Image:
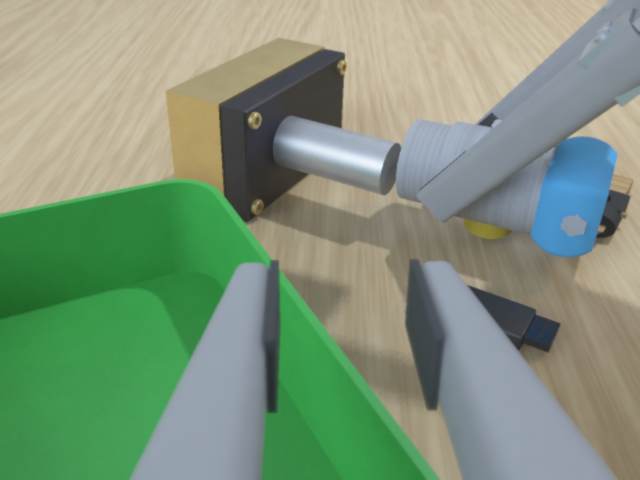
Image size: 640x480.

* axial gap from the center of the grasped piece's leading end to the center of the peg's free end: 3 mm
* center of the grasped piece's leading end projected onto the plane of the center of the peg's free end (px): [403, 157]
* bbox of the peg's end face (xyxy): [379, 142, 401, 195]
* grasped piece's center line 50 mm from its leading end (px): [528, 184]
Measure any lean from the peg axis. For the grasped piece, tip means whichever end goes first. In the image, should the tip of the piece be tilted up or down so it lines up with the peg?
up
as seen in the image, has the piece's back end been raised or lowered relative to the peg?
it's been raised.
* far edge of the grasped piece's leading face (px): [419, 161]
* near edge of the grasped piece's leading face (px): [399, 155]
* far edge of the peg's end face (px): [399, 171]
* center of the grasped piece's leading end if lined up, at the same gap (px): [397, 171]
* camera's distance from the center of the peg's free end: 27.9 cm
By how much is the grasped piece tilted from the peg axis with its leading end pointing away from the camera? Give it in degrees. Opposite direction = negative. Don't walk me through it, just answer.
-2.7
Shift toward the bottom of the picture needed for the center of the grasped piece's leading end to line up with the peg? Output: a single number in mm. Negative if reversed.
+6
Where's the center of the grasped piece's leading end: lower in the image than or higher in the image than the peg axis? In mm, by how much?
higher, 6 mm
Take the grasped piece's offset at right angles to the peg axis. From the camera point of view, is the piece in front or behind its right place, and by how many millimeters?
Behind, 11 mm
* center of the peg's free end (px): [390, 169]
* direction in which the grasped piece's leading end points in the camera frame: [-0.90, -0.25, 0.36]
